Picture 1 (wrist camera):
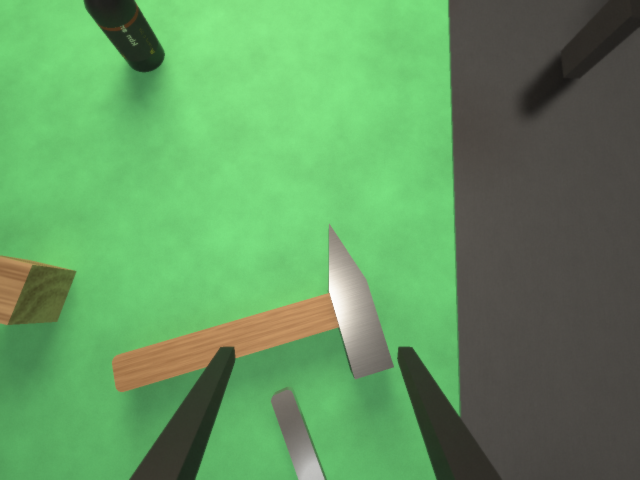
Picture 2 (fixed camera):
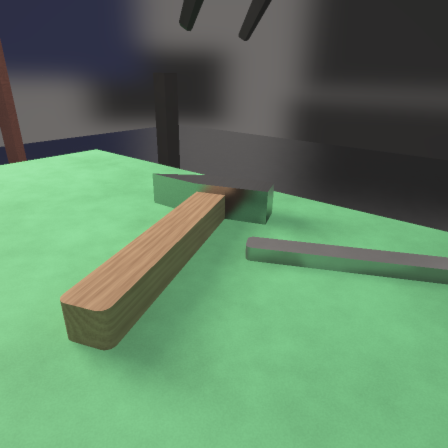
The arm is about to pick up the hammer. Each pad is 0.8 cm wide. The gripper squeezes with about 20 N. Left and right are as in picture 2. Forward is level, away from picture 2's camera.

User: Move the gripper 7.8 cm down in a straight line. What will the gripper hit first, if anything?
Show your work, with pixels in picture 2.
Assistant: Path of the gripper's tip: (216, 34) to (215, 142)
Height above the table: 15.3 cm to 7.4 cm
Nothing is in the way.
Answer: Nothing
